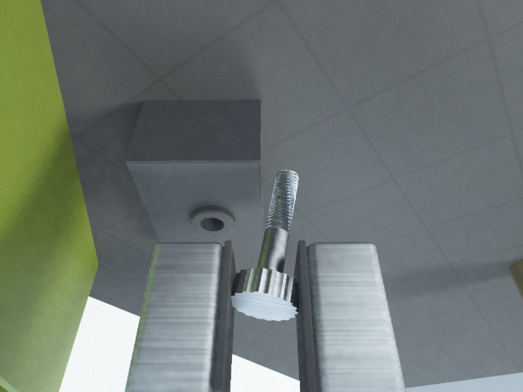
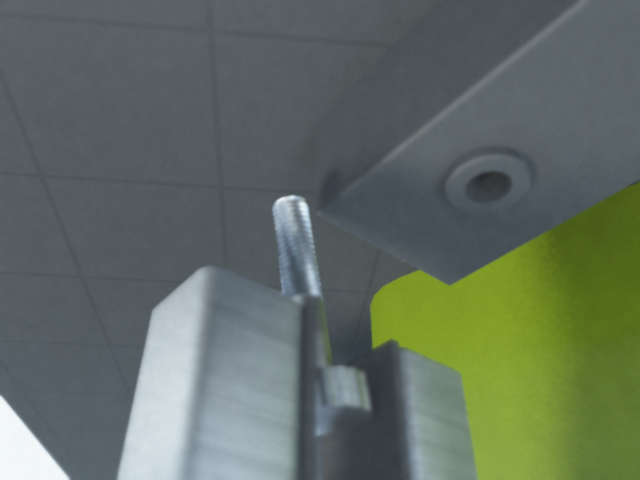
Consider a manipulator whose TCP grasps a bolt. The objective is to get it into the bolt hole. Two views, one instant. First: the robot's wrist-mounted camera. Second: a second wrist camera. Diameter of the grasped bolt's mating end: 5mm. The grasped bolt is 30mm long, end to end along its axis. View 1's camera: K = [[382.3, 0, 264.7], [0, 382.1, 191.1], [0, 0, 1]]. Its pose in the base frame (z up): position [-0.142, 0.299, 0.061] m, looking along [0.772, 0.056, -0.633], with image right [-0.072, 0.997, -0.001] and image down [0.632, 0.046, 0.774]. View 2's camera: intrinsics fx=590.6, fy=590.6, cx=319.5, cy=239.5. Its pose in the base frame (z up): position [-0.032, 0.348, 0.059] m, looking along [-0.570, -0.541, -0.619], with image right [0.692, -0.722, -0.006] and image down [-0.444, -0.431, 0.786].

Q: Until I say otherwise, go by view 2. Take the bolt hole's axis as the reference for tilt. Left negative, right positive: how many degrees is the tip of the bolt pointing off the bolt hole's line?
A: -7°
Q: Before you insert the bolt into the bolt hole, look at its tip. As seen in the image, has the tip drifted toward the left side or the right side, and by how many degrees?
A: The left side, 7 degrees
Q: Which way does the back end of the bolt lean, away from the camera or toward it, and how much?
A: Away from the camera, 7 degrees.
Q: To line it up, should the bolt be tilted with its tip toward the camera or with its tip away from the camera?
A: Tilt it 7° with its tip away from the camera.
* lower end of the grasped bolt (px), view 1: (287, 176)
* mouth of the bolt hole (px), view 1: (212, 224)
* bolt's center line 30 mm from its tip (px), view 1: (263, 305)
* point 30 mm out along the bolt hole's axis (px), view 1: (199, 342)
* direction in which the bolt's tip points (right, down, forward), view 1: [0.18, -0.77, 0.61]
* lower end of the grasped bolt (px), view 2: (290, 205)
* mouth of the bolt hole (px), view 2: (488, 187)
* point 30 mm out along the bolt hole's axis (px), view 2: (537, 397)
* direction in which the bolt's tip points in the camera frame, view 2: [-0.14, -0.84, 0.53]
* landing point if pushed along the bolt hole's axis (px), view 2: (290, 202)
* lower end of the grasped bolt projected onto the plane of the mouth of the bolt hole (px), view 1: (287, 174)
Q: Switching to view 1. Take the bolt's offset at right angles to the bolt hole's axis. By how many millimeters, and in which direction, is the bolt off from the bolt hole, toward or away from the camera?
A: 20.8 mm toward the camera
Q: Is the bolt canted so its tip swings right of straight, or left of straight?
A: Right
